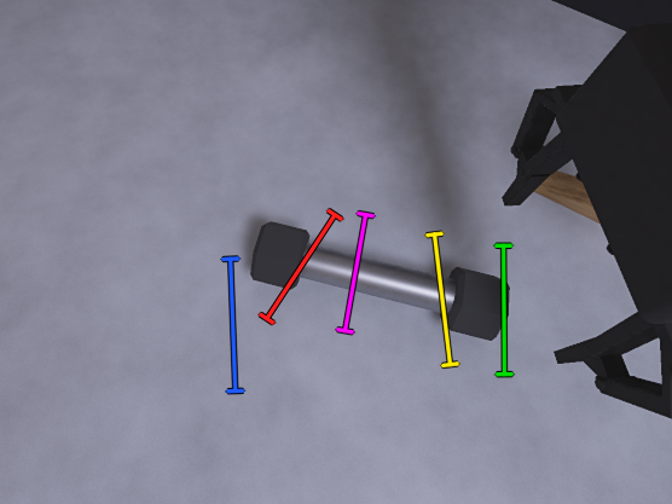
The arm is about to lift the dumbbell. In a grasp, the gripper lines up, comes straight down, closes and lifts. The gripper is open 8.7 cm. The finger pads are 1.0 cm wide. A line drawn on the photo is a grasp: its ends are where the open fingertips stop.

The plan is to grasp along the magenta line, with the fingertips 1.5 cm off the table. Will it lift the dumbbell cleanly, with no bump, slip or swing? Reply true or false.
true
